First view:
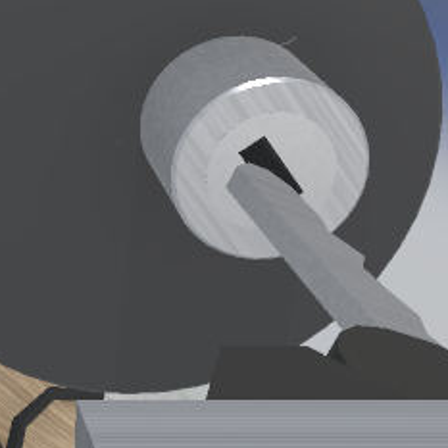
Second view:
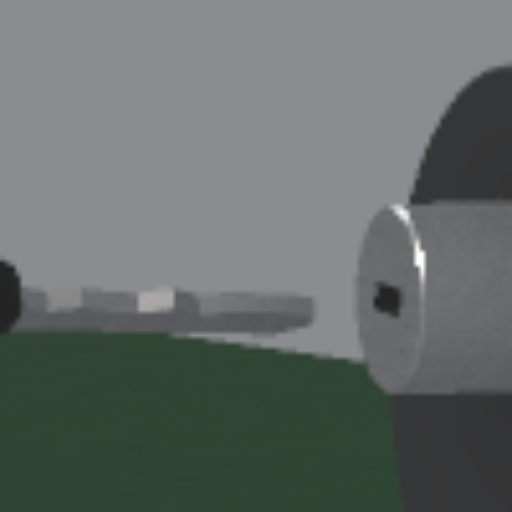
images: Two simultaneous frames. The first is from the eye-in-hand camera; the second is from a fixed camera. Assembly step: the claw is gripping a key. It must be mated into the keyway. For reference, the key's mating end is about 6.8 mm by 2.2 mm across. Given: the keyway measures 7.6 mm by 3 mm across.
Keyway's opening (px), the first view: [271, 172]
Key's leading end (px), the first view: [253, 176]
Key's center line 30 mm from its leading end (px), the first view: [405, 346]
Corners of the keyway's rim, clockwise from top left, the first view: [238, 152], [264, 135], [303, 192], [277, 208]
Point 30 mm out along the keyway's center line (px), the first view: [405, 337]
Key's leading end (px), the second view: [311, 312]
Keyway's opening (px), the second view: [388, 299]
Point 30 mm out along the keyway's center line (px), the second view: [112, 305]
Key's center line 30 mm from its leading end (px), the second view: [35, 307]
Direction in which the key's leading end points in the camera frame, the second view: [0.97, -0.01, 0.26]
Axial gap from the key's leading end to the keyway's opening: 6.7 mm
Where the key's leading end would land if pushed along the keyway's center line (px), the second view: [371, 310]
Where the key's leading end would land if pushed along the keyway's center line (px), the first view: [231, 148]
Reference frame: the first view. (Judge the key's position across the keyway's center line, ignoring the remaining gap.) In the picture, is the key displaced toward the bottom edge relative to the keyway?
No
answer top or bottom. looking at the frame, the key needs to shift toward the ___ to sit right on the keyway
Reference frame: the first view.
bottom
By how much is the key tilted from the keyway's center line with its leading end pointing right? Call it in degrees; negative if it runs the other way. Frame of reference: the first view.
-1
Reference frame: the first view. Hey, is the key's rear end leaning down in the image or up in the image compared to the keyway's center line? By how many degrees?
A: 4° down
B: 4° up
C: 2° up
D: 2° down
C
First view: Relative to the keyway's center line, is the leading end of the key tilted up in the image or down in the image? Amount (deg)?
Down, 2°
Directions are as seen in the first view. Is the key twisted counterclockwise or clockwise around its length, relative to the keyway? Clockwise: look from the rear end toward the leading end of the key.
Counterclockwise
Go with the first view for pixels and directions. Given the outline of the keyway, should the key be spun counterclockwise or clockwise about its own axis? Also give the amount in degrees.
Clockwise, 31°
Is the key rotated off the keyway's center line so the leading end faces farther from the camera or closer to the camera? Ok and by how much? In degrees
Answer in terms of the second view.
0°
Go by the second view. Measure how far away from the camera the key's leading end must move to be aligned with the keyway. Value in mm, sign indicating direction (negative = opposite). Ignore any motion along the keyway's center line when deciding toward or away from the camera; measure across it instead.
-4.7
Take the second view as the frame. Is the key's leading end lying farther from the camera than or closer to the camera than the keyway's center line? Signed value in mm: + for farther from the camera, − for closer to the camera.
4.7
